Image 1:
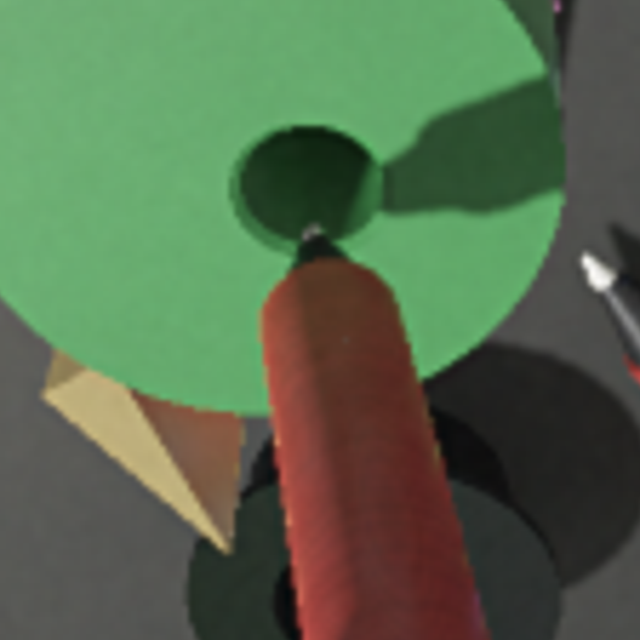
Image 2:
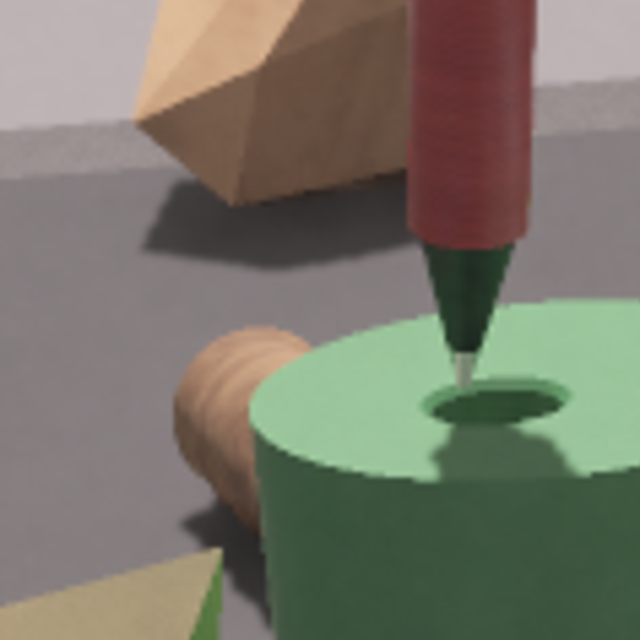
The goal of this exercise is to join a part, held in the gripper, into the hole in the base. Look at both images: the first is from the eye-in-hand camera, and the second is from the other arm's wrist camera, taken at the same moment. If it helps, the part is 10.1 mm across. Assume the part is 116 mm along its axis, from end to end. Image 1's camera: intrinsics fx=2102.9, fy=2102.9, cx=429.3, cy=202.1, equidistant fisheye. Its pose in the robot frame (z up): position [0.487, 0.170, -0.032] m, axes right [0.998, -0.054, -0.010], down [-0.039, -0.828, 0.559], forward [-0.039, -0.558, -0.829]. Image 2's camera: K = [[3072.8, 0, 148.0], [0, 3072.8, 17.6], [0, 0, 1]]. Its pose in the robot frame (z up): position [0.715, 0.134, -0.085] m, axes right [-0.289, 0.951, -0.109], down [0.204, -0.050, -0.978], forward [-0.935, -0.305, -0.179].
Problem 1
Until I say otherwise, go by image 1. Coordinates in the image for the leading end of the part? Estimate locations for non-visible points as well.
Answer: (312, 231)
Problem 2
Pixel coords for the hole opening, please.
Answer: (311, 192)
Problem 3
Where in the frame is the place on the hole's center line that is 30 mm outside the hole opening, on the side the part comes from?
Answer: (285, 447)
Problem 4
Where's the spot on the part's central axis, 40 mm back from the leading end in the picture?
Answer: (370, 517)
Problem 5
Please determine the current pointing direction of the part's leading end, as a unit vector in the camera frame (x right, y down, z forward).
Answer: [-0.14, -0.42, 0.90]
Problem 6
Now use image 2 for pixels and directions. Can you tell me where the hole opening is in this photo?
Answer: (495, 400)
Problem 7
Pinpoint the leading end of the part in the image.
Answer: (463, 384)
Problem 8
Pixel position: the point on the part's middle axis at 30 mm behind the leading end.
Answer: (472, 54)
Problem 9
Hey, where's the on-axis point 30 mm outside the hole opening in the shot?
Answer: (463, 52)
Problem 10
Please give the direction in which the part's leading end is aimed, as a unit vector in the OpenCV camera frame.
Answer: [0.01, 0.93, 0.36]
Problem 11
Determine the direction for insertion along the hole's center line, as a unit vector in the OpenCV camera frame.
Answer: [0.11, 0.98, 0.18]
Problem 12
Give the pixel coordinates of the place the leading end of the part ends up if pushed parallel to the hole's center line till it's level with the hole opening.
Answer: (465, 400)
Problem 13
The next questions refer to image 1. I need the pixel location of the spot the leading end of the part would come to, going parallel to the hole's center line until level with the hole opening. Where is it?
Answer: (313, 220)
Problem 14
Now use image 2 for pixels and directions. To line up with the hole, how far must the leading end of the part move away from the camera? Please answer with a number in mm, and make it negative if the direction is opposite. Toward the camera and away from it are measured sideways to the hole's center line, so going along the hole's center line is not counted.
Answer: -0.7
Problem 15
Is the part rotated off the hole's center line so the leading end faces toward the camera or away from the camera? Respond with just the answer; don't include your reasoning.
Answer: away
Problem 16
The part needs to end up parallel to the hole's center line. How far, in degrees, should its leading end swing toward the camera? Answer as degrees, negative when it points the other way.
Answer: +11
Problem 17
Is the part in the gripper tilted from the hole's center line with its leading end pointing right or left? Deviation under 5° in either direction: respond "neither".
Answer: left
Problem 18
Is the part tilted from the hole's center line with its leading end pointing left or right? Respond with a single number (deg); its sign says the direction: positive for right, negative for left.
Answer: -6
